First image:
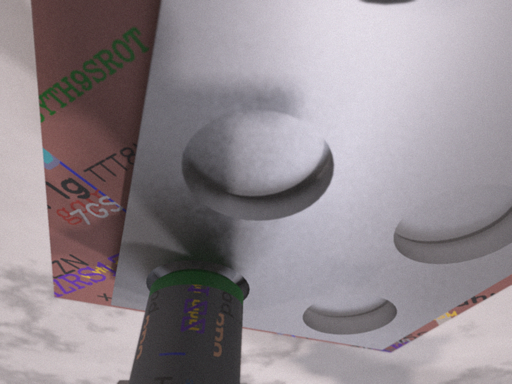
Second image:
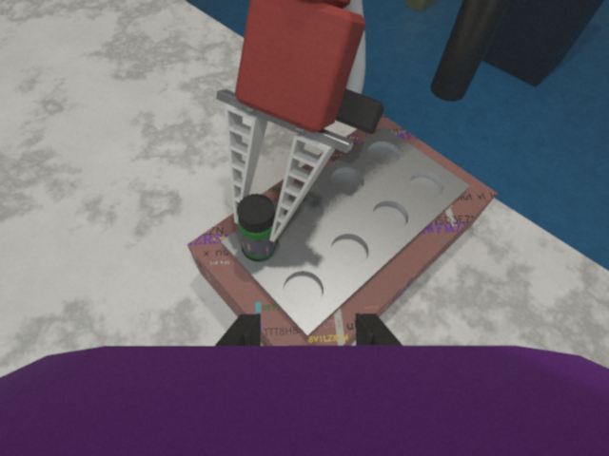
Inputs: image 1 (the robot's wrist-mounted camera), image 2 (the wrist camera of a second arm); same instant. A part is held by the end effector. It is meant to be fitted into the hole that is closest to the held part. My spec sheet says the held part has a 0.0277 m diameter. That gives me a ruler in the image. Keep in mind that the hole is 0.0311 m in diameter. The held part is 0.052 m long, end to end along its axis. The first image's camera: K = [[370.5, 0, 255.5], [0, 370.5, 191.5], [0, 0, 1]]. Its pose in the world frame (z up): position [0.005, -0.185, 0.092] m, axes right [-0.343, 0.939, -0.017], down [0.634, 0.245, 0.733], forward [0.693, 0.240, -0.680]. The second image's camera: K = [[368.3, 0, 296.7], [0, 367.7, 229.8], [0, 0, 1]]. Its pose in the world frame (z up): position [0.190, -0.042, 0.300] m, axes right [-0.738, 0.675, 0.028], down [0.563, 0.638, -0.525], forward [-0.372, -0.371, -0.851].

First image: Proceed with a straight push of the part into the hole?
Yes. It's lined up and straight, so guide it straight in.
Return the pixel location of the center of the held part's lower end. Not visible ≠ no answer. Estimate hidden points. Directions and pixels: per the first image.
(198, 289)
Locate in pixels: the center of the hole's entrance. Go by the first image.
(198, 288)
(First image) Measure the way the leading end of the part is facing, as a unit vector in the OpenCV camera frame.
[0.02, -0.73, 0.68]
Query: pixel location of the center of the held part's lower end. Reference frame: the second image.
(259, 245)
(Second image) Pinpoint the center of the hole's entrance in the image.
(260, 245)
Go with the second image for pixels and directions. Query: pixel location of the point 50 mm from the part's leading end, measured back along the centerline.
(255, 210)
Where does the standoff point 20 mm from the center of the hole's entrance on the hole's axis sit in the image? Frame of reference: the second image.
(258, 232)
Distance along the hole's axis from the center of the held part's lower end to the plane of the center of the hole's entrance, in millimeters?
0.2 mm
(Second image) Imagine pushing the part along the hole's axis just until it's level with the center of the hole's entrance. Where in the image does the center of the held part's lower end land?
(259, 245)
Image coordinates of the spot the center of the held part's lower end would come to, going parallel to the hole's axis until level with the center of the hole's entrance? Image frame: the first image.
(198, 288)
